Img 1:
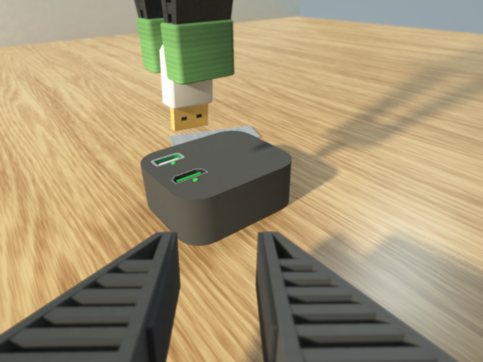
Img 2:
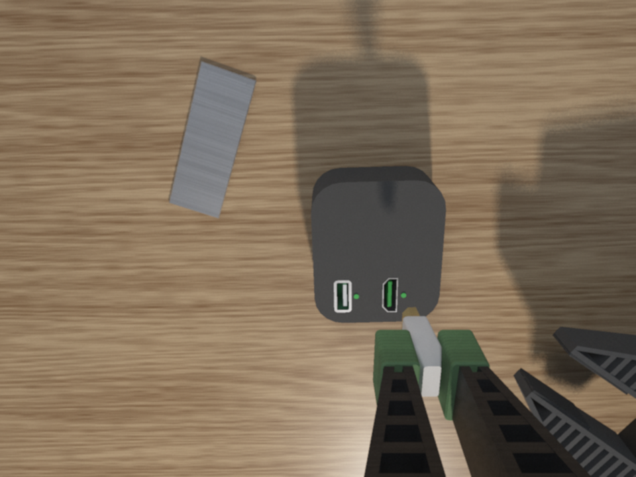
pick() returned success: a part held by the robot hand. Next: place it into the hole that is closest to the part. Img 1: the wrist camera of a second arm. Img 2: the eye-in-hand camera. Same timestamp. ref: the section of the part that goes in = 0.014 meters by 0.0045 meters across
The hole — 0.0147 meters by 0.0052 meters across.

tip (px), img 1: (189, 126)
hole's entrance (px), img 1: (188, 175)
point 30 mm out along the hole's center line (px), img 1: (181, 105)
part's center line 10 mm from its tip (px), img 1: (188, 100)
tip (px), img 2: (408, 324)
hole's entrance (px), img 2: (389, 295)
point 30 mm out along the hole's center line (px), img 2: (401, 338)
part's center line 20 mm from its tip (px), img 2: (420, 356)
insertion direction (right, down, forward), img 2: [0.00, -0.38, 0.92]
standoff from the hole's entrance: 22 mm
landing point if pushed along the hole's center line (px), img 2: (398, 293)
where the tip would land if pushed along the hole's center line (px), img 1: (194, 177)
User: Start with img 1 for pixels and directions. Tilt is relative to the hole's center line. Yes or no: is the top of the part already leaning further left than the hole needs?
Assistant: no
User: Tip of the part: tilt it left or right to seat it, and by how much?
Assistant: Right by 4°
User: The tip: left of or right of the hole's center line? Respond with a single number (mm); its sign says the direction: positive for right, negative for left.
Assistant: 2
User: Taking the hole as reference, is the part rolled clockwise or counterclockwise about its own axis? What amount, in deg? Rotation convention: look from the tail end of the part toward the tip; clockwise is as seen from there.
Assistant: 2 degrees clockwise
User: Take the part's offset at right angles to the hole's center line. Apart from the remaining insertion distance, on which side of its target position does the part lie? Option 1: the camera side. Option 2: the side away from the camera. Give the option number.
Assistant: 1
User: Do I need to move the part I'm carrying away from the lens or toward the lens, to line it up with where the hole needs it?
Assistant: I need to move it away from the lens.
